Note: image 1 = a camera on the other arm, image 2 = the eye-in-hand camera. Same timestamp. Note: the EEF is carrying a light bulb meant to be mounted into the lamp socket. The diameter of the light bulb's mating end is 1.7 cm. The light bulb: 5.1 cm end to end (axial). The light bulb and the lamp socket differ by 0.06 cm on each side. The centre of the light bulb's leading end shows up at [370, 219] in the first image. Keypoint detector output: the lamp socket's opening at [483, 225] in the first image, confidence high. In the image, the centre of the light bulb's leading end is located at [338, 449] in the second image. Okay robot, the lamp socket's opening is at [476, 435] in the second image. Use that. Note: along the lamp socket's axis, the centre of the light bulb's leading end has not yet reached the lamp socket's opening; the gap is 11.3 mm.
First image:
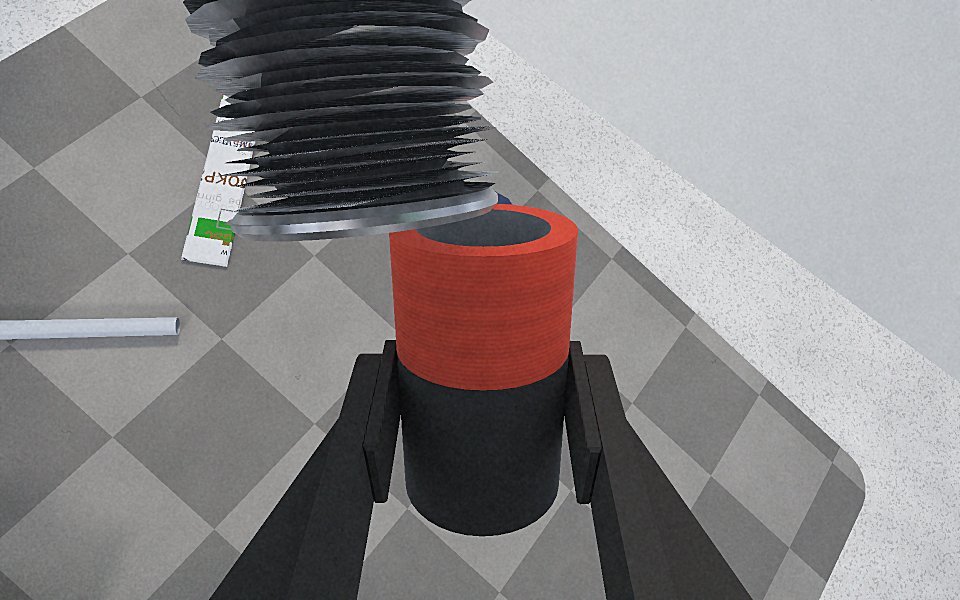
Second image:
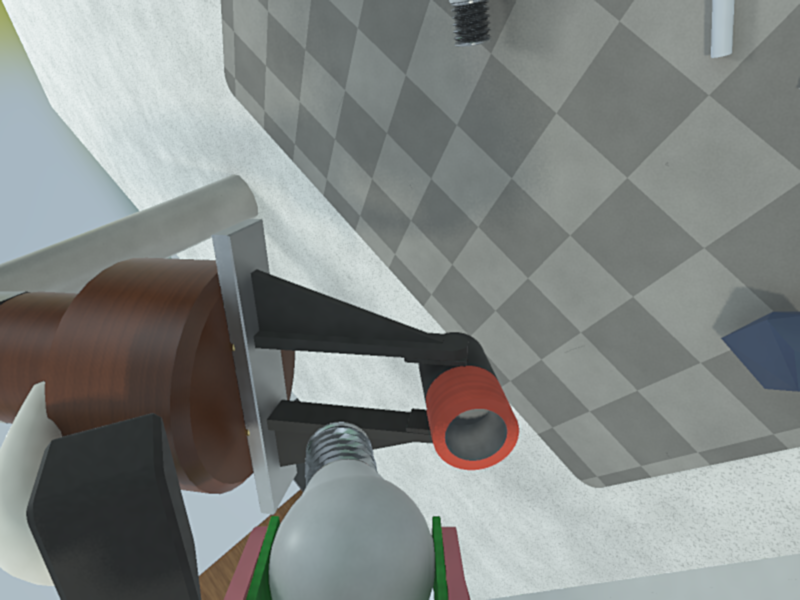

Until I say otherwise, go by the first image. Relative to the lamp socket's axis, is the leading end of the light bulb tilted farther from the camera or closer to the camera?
Closer
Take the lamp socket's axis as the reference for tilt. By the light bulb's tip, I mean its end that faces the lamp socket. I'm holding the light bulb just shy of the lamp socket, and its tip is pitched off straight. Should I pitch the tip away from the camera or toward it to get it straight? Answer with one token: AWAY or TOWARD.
AWAY
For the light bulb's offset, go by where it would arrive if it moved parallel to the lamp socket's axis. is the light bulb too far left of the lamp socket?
yes
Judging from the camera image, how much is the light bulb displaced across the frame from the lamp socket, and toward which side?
9.7 mm toward the left
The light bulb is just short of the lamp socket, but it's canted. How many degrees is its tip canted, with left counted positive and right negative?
-5°
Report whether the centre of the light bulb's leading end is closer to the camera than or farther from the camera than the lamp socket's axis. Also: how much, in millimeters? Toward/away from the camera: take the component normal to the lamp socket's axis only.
37.8 mm closer
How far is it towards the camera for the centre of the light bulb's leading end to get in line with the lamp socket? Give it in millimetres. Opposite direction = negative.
-37.8
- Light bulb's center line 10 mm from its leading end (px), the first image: [347, 50]
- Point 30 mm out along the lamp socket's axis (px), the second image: [503, 518]
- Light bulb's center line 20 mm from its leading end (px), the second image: [345, 502]
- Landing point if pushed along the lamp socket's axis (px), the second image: [340, 422]
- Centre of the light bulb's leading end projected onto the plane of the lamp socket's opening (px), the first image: [382, 373]
